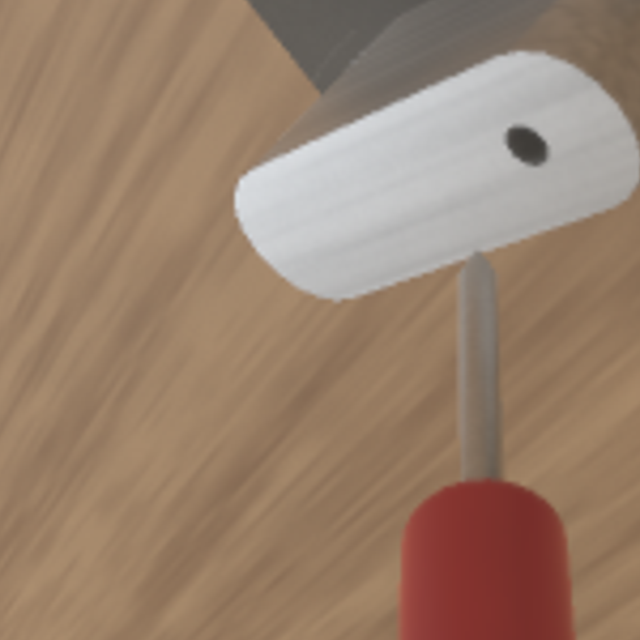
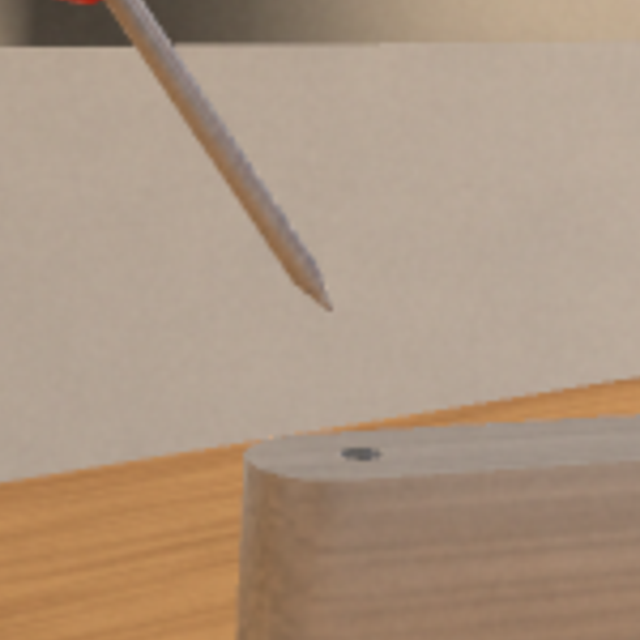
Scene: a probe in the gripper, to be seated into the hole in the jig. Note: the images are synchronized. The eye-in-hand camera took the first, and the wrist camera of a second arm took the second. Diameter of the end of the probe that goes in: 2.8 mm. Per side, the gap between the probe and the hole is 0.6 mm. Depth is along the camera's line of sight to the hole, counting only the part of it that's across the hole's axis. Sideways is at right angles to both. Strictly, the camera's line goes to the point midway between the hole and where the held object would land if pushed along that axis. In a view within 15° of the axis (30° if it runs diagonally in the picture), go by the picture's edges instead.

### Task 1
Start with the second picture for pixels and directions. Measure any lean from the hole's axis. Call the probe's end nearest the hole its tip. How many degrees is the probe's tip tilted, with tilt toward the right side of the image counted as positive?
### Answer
34°
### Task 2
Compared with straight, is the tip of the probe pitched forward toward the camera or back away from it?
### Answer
The tip is pitched back away from the camera.
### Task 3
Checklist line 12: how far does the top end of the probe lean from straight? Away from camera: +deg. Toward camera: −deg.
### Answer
-5°
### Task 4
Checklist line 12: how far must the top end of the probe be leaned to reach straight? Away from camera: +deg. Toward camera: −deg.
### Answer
5°
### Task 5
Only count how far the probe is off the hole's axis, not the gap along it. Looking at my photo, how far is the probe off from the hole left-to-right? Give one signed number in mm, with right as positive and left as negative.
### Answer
-4 mm
